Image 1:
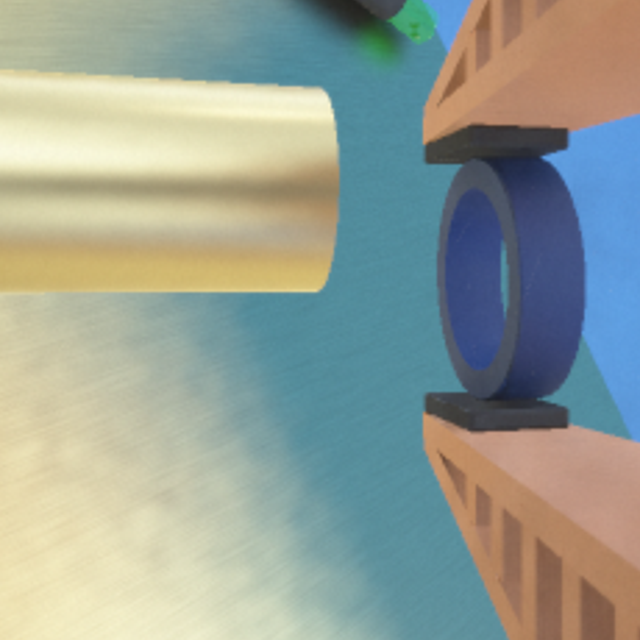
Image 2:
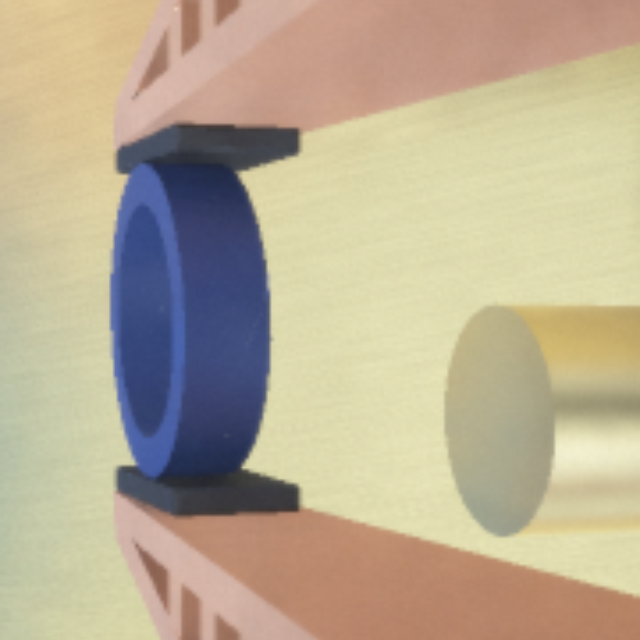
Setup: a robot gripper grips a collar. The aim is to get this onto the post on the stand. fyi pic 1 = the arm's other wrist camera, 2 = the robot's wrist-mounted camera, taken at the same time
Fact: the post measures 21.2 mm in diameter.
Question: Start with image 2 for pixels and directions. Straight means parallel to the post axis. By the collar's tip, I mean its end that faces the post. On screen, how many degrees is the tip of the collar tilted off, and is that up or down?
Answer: 2°, up
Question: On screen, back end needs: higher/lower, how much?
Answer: Higher, 2°
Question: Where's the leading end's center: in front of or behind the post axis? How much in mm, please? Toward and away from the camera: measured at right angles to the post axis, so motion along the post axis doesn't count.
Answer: behind, 12 mm
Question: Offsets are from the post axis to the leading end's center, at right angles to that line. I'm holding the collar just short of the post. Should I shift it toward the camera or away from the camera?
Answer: I should shift it toward the camera.
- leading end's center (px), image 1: x=474, y=279
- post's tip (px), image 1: x=316, y=190
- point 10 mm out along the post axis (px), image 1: x=408, y=193
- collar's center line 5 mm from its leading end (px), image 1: x=512, y=278
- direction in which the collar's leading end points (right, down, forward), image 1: [-0.94, 0.03, -0.33]
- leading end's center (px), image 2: x=222, y=318
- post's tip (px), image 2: x=495, y=420
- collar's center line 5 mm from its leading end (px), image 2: x=172, y=320
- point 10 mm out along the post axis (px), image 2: x=393, y=422
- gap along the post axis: 22 mm
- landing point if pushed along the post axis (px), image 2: x=434, y=318
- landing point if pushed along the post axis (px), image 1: x=293, y=279
